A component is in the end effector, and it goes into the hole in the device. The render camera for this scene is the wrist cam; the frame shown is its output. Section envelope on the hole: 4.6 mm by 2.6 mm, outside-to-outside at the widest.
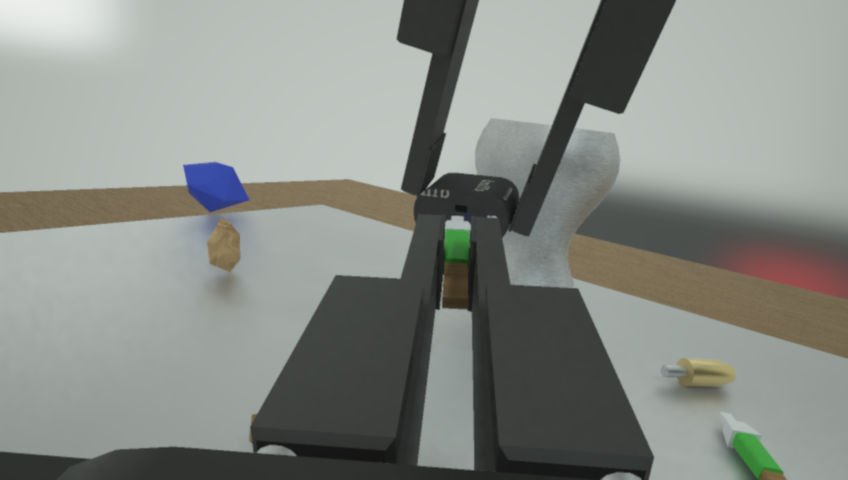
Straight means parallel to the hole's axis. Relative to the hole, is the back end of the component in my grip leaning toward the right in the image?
Yes
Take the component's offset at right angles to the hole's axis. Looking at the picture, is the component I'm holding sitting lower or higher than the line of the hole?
lower
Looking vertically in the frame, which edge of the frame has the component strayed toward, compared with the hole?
The bottom edge
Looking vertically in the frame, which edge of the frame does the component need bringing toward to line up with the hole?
The top edge
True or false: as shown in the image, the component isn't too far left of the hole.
True
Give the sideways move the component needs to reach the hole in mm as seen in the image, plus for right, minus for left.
-1 mm
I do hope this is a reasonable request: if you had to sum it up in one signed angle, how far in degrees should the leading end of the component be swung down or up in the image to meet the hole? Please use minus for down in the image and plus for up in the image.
-4°
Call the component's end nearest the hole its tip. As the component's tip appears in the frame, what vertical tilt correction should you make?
Tip tilted down
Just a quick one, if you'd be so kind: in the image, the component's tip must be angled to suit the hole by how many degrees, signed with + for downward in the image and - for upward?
+4°
